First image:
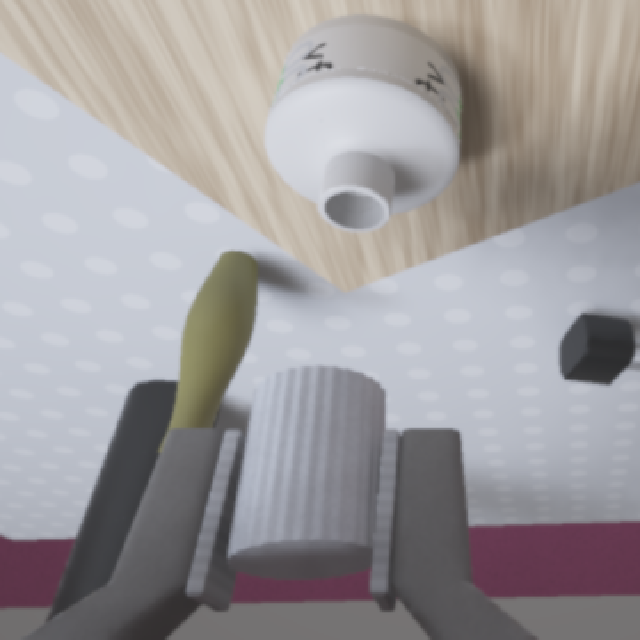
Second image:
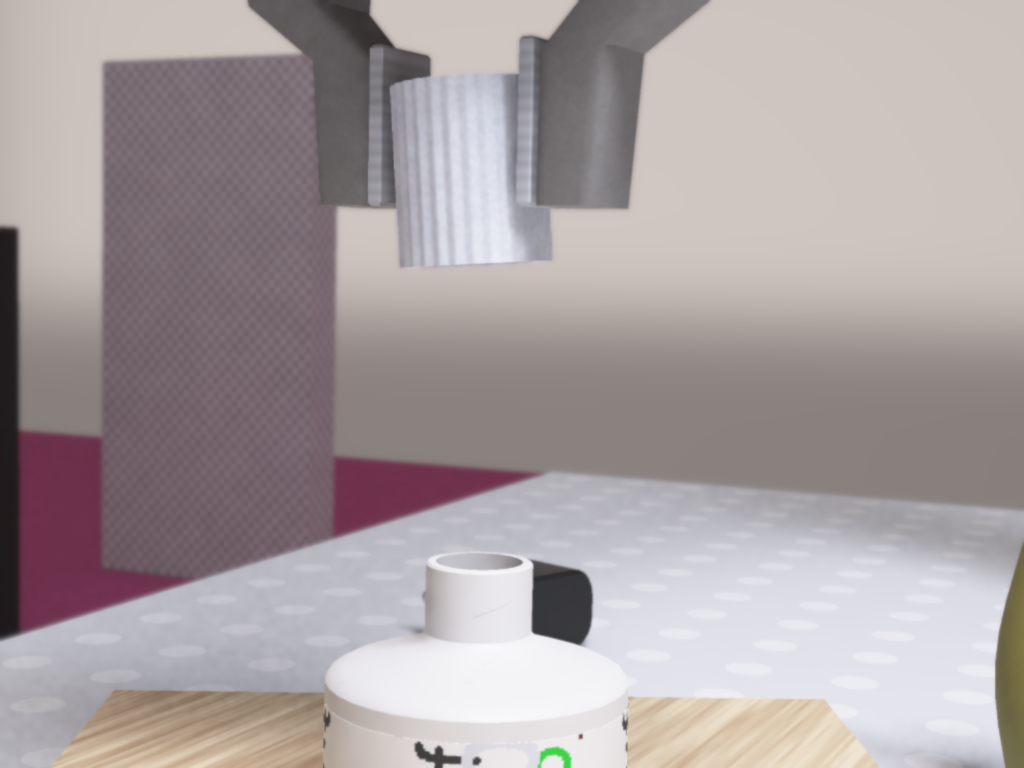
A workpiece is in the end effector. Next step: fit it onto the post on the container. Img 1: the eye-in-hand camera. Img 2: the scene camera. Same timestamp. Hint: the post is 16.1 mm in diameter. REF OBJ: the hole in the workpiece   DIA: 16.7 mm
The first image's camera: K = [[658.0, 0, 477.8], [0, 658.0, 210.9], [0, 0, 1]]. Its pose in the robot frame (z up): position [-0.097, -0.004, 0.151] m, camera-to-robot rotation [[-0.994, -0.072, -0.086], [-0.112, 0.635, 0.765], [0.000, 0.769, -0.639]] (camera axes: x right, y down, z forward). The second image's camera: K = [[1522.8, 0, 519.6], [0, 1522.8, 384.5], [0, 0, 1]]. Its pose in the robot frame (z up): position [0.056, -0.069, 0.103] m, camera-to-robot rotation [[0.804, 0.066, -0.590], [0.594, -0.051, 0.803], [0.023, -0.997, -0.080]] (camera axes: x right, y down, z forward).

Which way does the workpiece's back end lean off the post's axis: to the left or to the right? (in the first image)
right
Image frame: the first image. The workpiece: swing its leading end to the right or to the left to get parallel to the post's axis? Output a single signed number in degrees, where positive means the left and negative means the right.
-4
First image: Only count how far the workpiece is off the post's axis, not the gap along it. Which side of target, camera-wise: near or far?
Near.
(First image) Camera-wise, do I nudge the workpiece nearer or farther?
farther
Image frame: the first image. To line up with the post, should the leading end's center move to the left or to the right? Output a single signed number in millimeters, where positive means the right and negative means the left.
0.7
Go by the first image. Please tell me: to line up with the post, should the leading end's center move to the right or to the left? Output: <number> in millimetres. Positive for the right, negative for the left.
0.7
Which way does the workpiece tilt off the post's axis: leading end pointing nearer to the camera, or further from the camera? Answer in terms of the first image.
further
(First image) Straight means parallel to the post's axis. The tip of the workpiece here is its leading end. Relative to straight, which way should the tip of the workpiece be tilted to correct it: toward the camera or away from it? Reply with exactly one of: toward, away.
toward
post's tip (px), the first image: (354, 210)
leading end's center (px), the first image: (321, 396)
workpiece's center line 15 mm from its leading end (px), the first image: (313, 484)
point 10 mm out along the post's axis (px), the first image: (348, 247)
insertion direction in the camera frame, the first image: [0.00, -0.77, 0.64]
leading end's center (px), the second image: (476, 264)
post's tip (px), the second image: (479, 561)
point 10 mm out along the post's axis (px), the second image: (480, 495)
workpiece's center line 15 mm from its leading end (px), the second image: (471, 162)
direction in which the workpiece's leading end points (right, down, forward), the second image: [0.05, 1.00, 0.07]
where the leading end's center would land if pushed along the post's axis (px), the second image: (470, 564)
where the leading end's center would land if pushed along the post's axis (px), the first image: (352, 202)
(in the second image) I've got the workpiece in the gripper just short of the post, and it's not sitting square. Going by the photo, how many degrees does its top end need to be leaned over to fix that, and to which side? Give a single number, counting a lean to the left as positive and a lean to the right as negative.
-4°
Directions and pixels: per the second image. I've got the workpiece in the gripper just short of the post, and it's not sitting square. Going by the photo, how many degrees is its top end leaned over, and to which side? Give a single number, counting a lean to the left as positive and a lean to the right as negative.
4°
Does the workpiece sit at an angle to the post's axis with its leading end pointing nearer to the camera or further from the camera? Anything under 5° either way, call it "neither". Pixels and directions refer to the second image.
neither
